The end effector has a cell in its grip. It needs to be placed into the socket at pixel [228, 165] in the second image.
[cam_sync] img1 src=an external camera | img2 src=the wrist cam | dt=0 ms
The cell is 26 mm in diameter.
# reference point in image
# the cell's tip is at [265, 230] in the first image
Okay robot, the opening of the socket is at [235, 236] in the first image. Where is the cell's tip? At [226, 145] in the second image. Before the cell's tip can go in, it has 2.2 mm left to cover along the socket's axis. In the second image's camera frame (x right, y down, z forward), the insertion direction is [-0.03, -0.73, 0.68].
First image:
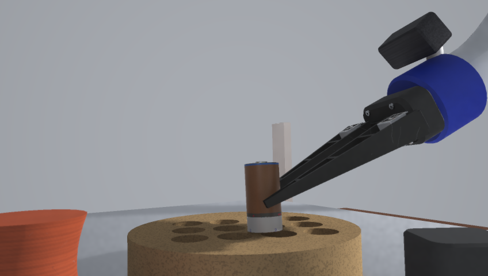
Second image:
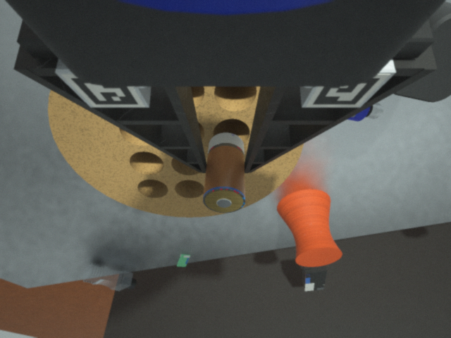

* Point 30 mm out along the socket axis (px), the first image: [234, 194]
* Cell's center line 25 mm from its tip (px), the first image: [263, 196]
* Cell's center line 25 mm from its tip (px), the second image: [225, 171]
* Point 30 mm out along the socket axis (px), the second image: [229, 194]
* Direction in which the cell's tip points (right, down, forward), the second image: [0.03, -0.74, 0.67]
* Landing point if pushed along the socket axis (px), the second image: [226, 144]
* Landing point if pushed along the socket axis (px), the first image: [265, 233]
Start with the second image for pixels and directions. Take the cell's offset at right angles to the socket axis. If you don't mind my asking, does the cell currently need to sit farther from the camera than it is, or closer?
farther
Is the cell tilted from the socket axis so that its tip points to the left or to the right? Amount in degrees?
4 degrees right
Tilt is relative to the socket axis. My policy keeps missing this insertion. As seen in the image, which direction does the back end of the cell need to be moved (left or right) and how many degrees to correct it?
Right, 4 degrees
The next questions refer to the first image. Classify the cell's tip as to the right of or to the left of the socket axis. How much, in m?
0.022 m right
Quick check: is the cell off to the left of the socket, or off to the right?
It's off to the right.
